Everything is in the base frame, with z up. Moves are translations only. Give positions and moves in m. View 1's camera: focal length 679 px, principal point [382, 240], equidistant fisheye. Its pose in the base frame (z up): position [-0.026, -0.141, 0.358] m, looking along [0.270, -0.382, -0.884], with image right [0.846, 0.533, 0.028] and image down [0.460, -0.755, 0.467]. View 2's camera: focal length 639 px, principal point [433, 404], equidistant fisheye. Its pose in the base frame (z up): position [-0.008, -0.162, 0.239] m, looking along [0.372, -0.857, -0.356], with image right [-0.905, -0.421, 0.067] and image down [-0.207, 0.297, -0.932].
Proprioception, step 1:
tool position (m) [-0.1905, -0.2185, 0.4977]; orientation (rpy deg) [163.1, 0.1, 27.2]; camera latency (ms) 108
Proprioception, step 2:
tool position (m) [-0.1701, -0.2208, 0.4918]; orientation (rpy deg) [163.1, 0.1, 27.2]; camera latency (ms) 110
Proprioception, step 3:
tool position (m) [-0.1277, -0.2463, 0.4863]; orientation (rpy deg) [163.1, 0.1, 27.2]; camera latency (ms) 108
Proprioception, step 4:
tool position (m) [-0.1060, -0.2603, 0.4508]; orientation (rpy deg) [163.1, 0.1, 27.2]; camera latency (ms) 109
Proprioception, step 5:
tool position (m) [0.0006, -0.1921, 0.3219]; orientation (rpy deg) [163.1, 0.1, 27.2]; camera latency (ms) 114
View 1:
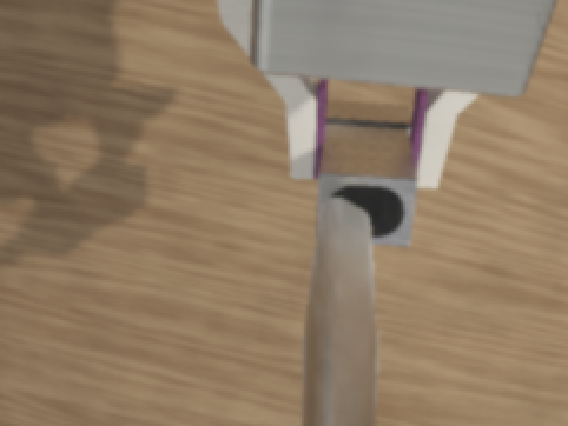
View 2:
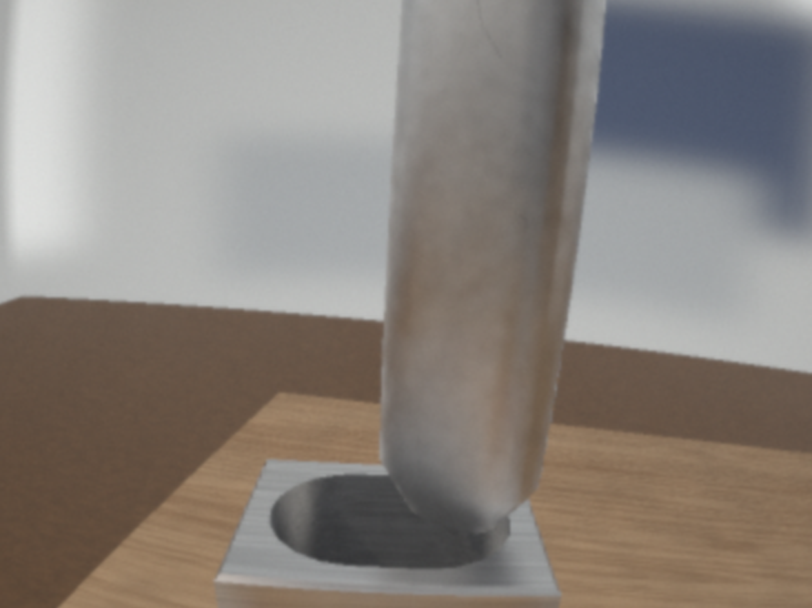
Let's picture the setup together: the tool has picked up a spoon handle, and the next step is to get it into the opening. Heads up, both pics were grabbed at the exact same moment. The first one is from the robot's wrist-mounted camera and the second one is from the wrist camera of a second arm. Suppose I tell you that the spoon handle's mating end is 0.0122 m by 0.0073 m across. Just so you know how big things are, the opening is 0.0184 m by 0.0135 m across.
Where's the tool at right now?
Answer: [0.0006, -0.1921, 0.3219]
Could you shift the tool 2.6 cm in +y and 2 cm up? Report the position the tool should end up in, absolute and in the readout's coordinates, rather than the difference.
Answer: [0.0006, -0.1661, 0.3419]
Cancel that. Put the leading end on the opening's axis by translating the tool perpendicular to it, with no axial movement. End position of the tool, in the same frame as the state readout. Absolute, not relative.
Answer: [0.0048, -0.1899, 0.3219]
